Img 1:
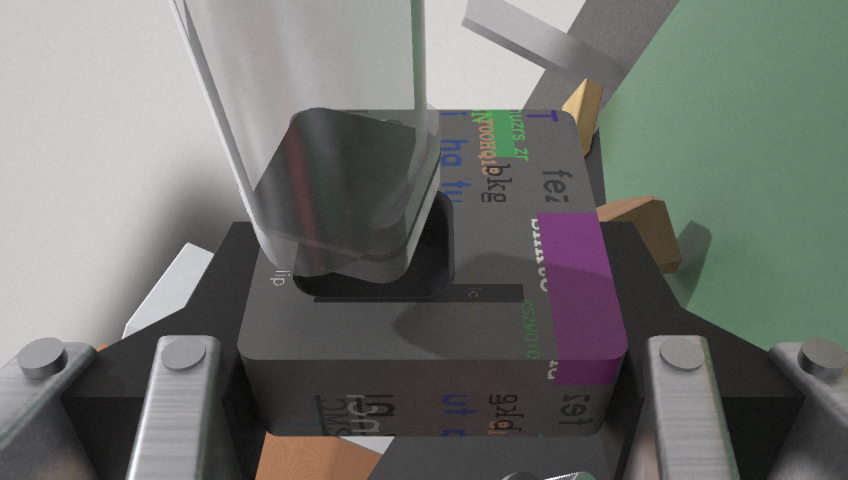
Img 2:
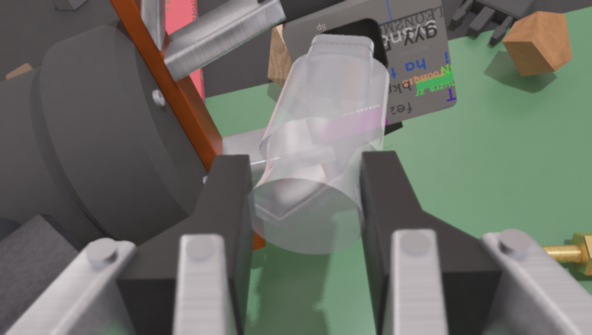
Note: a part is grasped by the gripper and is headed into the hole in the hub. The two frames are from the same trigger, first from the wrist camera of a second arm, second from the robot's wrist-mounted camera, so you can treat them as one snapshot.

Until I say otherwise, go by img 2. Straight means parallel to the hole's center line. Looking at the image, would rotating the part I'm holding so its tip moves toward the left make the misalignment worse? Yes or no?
No

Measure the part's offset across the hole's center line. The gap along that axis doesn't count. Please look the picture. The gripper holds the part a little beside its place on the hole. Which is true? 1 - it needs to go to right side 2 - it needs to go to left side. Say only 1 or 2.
1

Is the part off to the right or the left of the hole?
It's off to the left.

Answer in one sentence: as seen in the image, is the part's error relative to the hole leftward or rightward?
Its error is leftward.

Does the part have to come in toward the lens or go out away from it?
out

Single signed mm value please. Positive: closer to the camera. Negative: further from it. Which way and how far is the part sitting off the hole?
2

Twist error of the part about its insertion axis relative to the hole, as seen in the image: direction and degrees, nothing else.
clockwise 17°
